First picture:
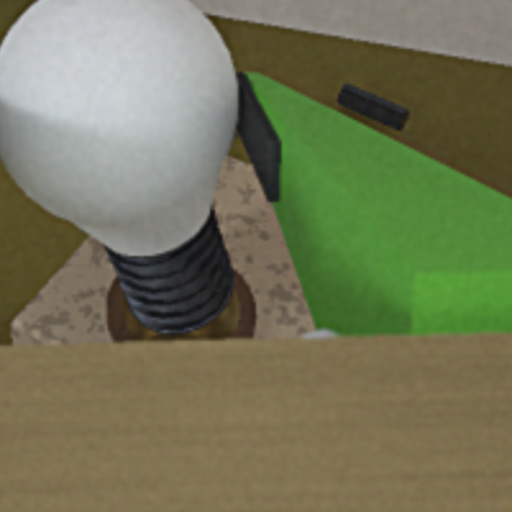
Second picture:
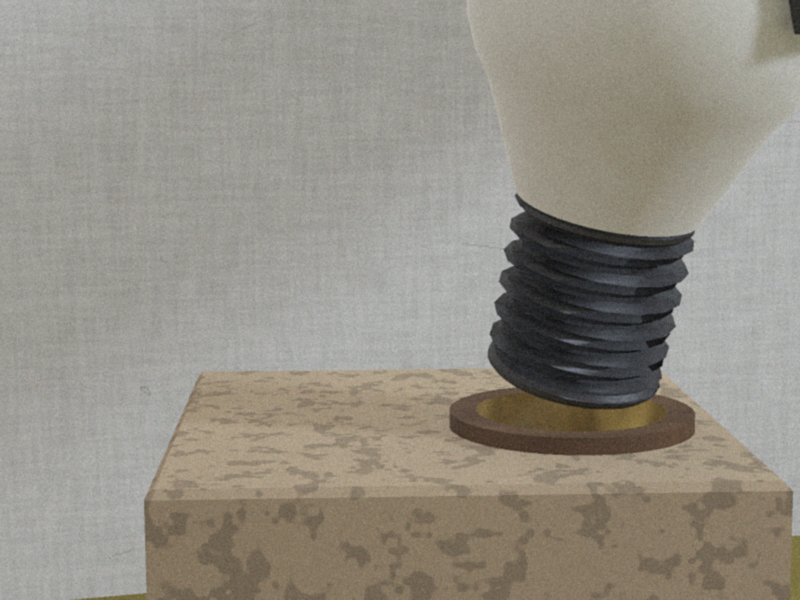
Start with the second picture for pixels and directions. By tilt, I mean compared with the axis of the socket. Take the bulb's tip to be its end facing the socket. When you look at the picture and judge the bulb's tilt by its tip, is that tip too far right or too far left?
The tip is too far left.
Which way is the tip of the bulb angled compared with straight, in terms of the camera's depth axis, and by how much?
Away from the camera, 12°
